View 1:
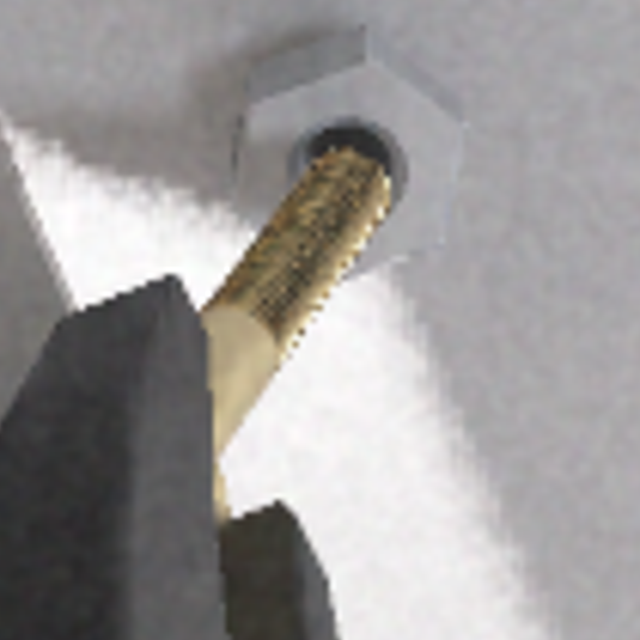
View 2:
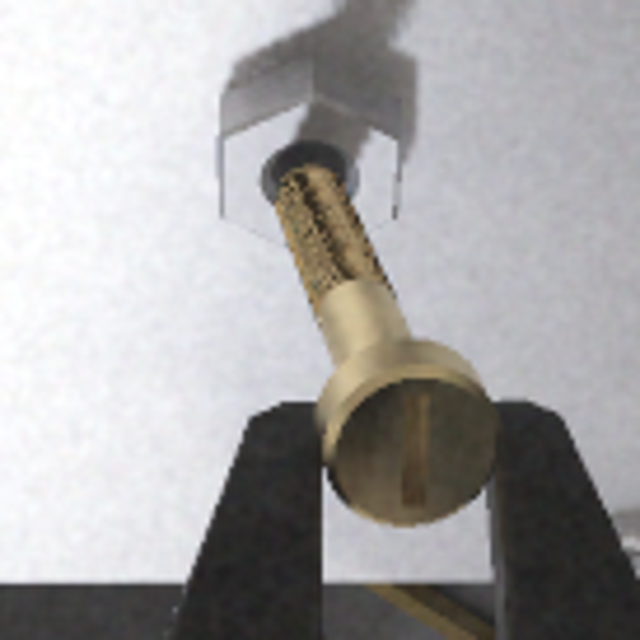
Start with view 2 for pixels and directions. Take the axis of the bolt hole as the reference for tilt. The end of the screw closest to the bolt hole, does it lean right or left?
It leans left.

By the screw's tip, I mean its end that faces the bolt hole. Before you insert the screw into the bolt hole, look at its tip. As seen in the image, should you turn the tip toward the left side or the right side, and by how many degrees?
The right side, 7 degrees

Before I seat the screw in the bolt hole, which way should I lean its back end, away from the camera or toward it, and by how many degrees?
Away from the camera, by 18 degrees.
